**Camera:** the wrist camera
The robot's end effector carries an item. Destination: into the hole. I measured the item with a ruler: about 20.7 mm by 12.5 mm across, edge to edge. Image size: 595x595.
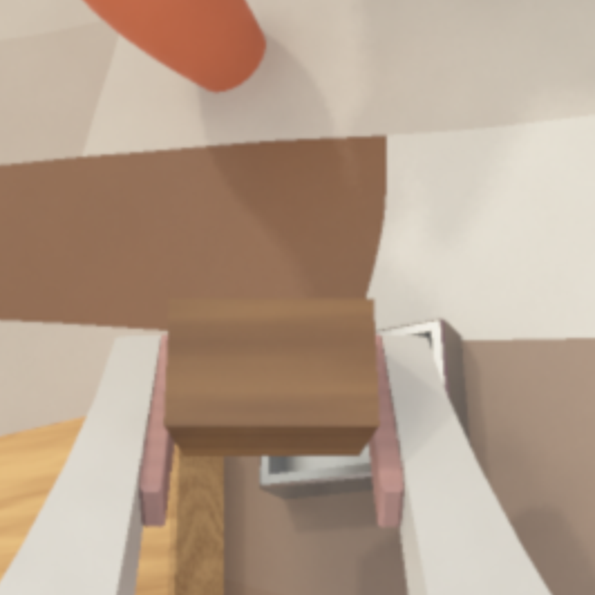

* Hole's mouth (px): [349, 403]
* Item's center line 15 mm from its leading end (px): [271, 378]
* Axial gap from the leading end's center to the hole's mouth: 16 mm
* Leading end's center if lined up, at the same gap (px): [291, 365]
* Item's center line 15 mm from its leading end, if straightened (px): [203, 362]
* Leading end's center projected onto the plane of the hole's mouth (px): [331, 437]

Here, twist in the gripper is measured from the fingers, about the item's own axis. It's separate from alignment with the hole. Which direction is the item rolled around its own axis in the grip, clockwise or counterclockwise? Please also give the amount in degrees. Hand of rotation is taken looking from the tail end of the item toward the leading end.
0.0°

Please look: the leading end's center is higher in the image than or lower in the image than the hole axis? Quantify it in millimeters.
5 mm lower

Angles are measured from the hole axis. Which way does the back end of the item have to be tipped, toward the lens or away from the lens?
Away from the lens

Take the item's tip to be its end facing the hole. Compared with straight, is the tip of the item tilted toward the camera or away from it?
The tip is tilted 29.8° away from the camera.
